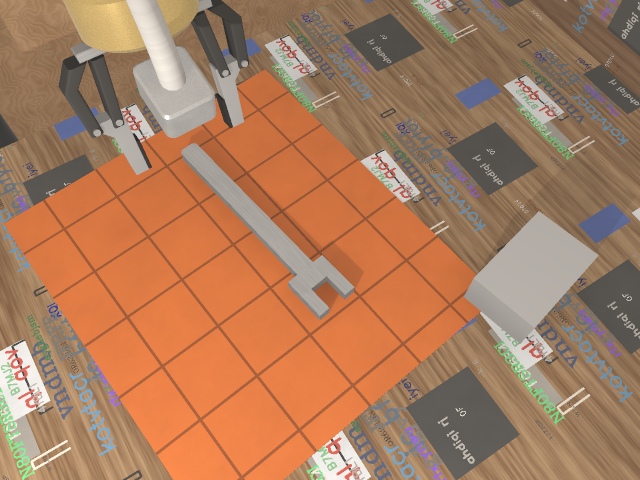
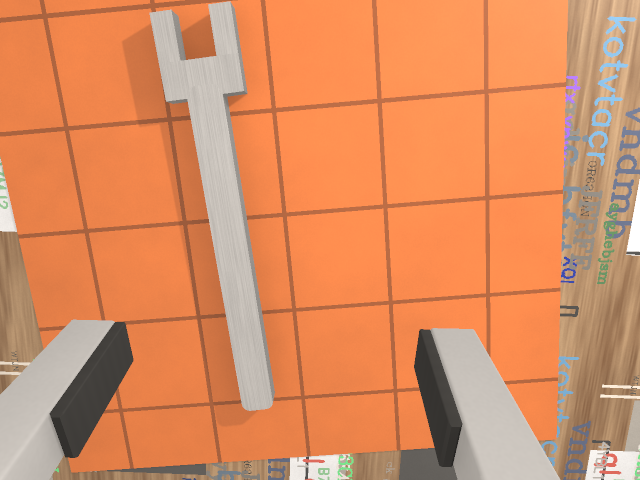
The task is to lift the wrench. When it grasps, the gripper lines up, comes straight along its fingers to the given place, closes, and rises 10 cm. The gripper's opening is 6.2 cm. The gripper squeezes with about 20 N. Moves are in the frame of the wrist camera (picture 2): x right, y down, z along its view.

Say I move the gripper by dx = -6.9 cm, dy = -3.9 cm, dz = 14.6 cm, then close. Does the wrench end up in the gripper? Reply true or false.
false

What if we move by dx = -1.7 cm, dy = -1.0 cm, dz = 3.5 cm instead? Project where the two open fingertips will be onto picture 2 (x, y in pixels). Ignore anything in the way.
(123, 280) and (332, 285)

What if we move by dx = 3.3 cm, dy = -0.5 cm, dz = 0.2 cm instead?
(281, 315) and (562, 322)

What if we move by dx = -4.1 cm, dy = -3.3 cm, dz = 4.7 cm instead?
(67, 205) and (257, 209)

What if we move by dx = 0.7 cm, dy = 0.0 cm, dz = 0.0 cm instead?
(160, 339) and (446, 346)

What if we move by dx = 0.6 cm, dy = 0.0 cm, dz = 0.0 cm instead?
(158, 340) and (444, 347)

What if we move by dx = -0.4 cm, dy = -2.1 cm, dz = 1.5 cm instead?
(141, 244) and (388, 249)

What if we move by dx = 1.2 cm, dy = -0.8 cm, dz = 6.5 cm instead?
(239, 277) and (408, 281)
